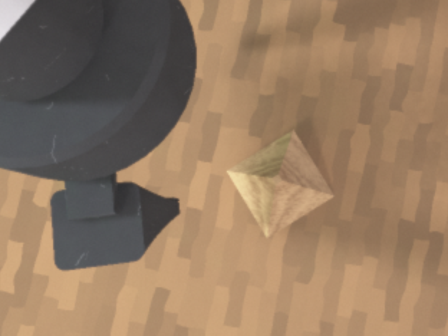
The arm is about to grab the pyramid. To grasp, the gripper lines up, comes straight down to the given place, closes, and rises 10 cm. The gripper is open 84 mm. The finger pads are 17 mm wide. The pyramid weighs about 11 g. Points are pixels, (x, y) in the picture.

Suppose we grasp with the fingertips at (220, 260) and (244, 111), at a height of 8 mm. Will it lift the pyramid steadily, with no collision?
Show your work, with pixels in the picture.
Way in: clear.
The fingers overlap it by 5 mm from their tips.
They meet a corner or a slope.
That's too steep for friction to hold.
Answer: No.
